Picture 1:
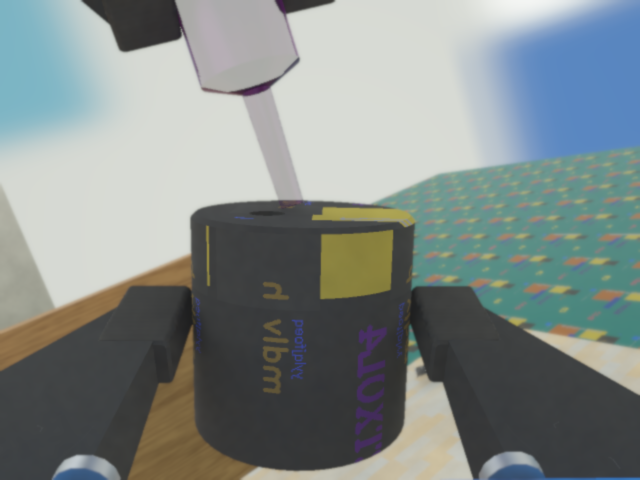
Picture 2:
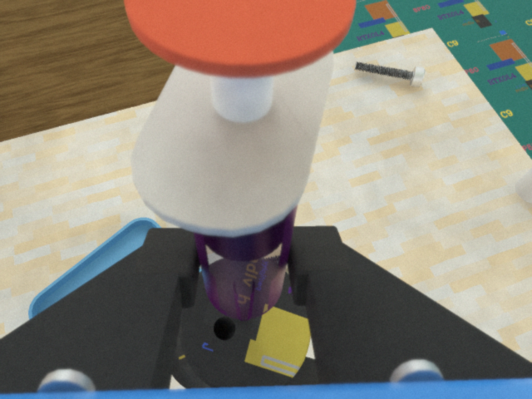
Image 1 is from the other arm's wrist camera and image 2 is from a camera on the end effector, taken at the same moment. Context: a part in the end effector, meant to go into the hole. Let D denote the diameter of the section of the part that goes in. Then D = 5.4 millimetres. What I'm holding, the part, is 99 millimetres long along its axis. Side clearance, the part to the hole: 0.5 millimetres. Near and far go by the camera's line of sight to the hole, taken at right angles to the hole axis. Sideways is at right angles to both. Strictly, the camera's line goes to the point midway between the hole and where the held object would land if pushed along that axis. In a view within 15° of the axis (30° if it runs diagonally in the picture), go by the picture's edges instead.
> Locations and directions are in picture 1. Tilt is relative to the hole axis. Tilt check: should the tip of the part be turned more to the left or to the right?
left
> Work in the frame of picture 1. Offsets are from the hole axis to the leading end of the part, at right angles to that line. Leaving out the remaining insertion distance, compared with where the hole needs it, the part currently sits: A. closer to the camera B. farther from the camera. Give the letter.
B
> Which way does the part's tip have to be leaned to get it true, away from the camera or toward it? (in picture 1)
Away
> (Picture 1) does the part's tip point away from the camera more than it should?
no
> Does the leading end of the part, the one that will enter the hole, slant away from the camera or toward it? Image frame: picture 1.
toward
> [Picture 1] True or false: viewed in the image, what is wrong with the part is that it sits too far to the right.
True
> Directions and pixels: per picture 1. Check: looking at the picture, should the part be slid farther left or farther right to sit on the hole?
Farther left
